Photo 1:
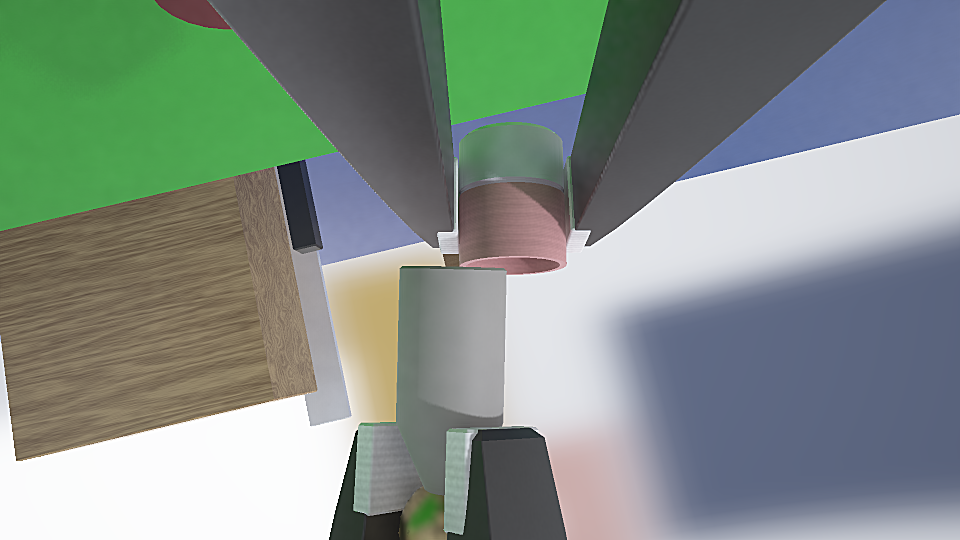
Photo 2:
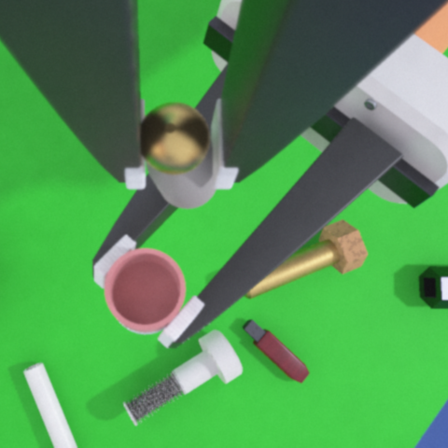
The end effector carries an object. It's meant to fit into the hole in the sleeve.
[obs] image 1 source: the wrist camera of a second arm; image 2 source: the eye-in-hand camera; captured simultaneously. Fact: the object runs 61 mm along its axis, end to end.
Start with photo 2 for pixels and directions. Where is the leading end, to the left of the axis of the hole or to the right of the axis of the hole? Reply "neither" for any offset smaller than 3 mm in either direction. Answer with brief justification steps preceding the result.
Leading end at x=187, y=179, hole at x=145, y=288
Gap along the axis ≈ 6.8 mm
Pushed straight in, it lands at x=186, y=184
Its miss has a component of 42.3 px right
Scale that way ≈ 2.85 px/mm
Offset = 42.3 / 2.85 = 14.8 mm
Final answer: Right
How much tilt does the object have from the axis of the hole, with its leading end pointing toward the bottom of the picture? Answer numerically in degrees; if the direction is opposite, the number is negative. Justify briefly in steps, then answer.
Leading end at x=187, y=179
50 mm back along its center line: x=174, y=140
If it were straight, that would be at x=199, y=121
The difference has a component of 17.4 px toward the bottom of the picture
At about 3.52 px/mm, that's 17.4 / 3.52 = 4.9 mm
Its back end leans asin(4.9 / 50) = 6° that way, so its leading end points toward the top of the picture
Final answer: -6
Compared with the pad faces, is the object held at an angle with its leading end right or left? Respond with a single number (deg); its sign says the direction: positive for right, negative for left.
+8
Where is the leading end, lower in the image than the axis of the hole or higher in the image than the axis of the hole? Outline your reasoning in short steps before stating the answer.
Leading end at x=187, y=179, hole at x=145, y=288
Gap along the axis ≈ 6.8 mm
Pushed straight in, it lands at x=186, y=184
Its miss has a component of 103.3 px toward the top of the picture
Scale that way ≈ 2.79 px/mm
Offset = 103.3 / 2.79 = 37.0 mm
Final answer: Higher
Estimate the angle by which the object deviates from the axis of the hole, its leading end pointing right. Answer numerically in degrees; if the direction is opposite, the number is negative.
+8
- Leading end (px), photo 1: x=453, y=267
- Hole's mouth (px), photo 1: x=512, y=266
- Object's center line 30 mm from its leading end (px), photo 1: x=449, y=419
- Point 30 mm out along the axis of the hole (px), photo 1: x=515, y=384
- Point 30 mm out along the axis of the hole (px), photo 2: x=143, y=275
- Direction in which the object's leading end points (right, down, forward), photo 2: [0.13, 0.18, 0.98]
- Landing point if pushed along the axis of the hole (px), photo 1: x=453, y=233
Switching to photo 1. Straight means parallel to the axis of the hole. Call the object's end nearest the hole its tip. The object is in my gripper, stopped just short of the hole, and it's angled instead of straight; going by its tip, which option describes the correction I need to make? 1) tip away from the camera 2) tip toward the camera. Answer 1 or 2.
1
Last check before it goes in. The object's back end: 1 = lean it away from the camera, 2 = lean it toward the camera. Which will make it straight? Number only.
2
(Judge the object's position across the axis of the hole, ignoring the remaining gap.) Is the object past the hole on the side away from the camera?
No
